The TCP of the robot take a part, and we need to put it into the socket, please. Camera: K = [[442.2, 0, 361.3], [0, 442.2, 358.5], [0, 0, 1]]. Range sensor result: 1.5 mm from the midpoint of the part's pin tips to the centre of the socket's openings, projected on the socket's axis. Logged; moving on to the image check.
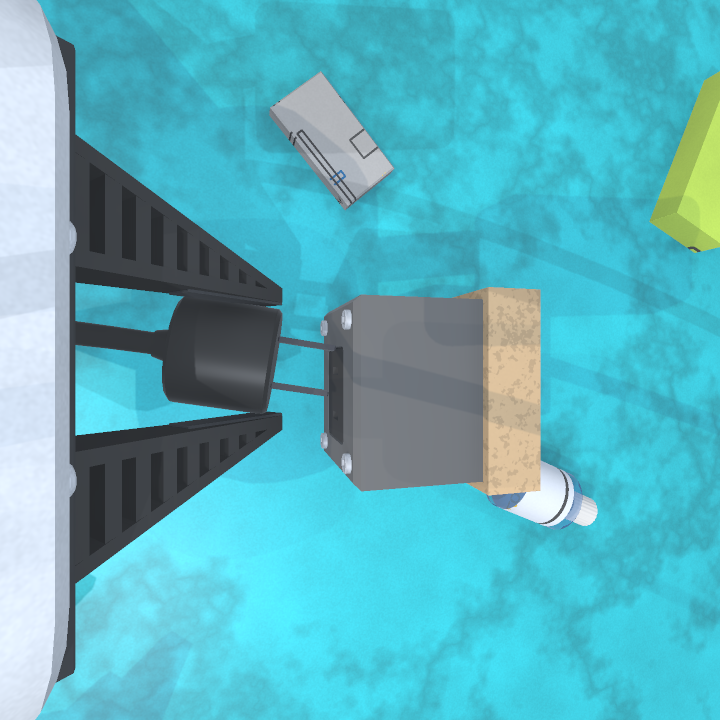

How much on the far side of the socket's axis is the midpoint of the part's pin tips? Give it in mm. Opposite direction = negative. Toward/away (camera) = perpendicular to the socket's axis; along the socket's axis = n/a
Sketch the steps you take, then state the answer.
Tip at (331, 370), socket at (335, 393)
Gap along the axis ≈ 1.5 mm
Pushed straight in, it lands at (336, 370)
Its miss has a component of 1.5 px to the near side
Scale that way ≈ 0.71 px/mm
Offset = 1.5 / 0.71 = 2.1 mm
Answer: -2.1
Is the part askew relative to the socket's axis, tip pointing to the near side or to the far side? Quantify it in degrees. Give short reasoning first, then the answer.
If it were straight, the part would be seen about 79° from end-on
It's seen about 85° from end-on
Its tail end leans 85 - 79 = 6° to the far side, so its tip points to the near side
Answer: 6° to the near side
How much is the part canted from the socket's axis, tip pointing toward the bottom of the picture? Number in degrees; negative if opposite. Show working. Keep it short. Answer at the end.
Tip at (331, 370)
30 mm back along its center line: (221, 353)
If it were straight, that would be at (219, 371)
The difference has a component of 18.3 px toward the top of the picture
At about 3.75 px/mm, that's 18.3 / 3.75 = 4.9 mm
Its tail end leans asin(4.9 / 30) = 9° that way, so its tip points toward the bottom of the picture
Answer: 9
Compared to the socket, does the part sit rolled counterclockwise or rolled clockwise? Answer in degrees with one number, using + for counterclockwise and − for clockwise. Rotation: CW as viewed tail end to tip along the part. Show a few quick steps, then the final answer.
Across its tip, its midline runs from (327, 396) to (335, 345)
Matched to the socket, that would run from (327, 396) to (335, 345)
So it's rolled about 0°
Answer: 0
